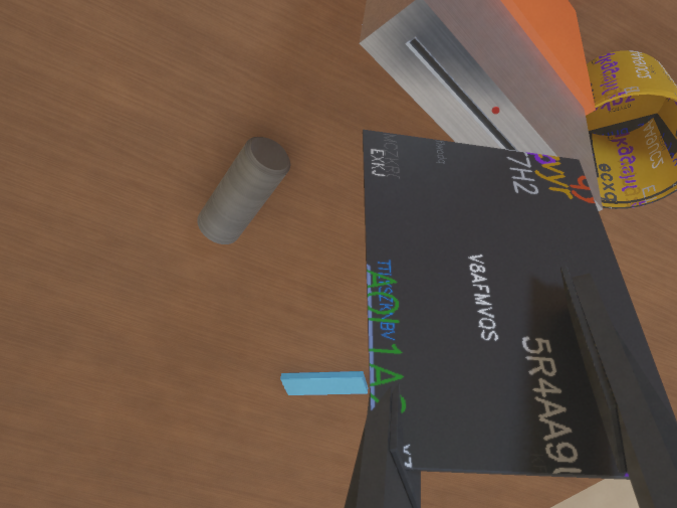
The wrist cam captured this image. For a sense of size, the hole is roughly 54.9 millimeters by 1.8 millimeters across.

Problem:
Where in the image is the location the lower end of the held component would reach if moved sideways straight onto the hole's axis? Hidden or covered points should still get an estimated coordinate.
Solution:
x=482, y=150
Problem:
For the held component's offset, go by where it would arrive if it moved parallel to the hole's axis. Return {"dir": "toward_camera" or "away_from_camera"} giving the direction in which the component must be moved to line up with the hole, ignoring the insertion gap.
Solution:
{"dir": "away_from_camera"}
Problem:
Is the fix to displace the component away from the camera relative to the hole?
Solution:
Yes
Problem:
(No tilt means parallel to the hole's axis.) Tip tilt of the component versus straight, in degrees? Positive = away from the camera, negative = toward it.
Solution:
+3°
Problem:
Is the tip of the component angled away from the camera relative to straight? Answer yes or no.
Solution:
yes
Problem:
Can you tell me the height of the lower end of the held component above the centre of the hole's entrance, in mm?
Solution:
12.3
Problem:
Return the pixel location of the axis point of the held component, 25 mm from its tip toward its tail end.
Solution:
x=488, y=215
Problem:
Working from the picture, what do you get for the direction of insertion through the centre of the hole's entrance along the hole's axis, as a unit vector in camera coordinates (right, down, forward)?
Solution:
[0.04, -0.76, 0.64]
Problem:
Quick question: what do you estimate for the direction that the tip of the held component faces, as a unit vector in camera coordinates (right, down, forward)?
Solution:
[-0.07, -0.72, 0.69]
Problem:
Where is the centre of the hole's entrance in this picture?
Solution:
x=481, y=118
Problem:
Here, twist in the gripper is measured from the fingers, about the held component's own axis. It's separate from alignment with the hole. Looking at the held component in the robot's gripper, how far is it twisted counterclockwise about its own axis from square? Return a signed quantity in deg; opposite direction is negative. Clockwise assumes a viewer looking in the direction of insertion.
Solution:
-27
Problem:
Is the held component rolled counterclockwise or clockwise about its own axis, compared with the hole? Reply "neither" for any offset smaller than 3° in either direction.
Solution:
counterclockwise
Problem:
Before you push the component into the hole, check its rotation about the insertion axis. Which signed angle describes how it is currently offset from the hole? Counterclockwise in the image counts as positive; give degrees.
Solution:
+38°
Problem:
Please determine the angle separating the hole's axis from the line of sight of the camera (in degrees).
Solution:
37
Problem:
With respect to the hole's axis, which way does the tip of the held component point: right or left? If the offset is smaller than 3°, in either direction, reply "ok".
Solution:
left
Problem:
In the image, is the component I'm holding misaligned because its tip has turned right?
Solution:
No
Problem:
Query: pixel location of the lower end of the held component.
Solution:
x=473, y=145
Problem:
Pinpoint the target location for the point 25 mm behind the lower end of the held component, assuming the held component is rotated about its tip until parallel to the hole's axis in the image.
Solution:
x=475, y=220
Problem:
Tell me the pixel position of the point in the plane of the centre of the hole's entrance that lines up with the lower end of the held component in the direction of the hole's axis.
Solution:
x=473, y=114
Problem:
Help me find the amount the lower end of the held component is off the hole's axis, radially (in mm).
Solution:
2.6
